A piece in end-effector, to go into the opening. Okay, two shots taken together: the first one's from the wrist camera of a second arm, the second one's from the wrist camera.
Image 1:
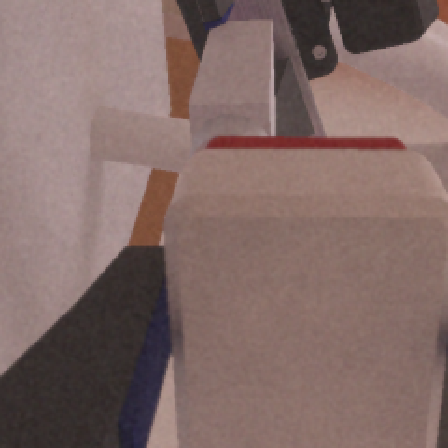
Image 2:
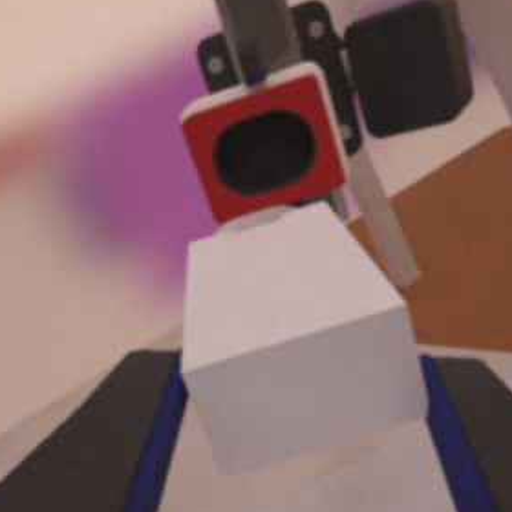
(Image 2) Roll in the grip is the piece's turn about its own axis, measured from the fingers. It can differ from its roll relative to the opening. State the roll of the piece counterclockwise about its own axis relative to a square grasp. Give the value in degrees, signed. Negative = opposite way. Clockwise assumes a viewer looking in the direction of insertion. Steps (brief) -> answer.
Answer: Across its tip, its midline runs from (214, 263) to (314, 232)
Square in the fingers, that would run from (211, 248) to (316, 247)
So it's rolled about 17° counterclockwise
=> 17

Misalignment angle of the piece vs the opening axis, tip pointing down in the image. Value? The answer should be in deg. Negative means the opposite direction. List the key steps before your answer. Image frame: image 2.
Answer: Tip at (264, 248)
50 mm back along its center line: (300, 362)
If it were straight, that would be at (249, 374)
The difference has a component of 11.5 px up in the image
At about 7.94 px/mm, that's 11.5 / 7.94 = 1.4 mm
Its rear end leans asin(1.4 / 50) = 2° that way, so its tip points down in the image
=> 2

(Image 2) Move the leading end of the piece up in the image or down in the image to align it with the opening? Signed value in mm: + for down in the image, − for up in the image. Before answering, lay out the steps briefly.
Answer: Tip at (264, 248), opening at (264, 153)
Gap along the axis ≈ 29.6 mm
Pushed straight in, it lands at (269, 208)
Its miss has a component of 54.3 px down in the image
Scale that way ≈ 4.78 px/mm
Offset = 54.3 / 4.78 = 11.4 mm
=> -11.4

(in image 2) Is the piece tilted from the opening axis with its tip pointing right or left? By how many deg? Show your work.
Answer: Tip at (264, 248)
50 mm back along its center line: (300, 362)
If it were straight, that would be at (249, 374)
The difference has a component of 50.8 px right
At about 8.83 px/mm, that's 50.8 / 8.83 = 5.8 mm
Its rear end leans asin(5.8 / 50) = 7° that way, so its tip points left
=> left, 7°
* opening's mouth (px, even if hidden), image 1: (303, 252)
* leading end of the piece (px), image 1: (230, 188)
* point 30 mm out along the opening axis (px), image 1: (299, 172)
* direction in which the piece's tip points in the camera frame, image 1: [0.00, 0.52, -0.85]
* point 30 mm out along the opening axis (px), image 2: (258, 183)
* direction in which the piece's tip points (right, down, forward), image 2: [-0.09, -0.39, 0.92]
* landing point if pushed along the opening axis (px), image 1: (214, 271)

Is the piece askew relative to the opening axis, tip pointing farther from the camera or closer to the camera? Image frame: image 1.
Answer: farther
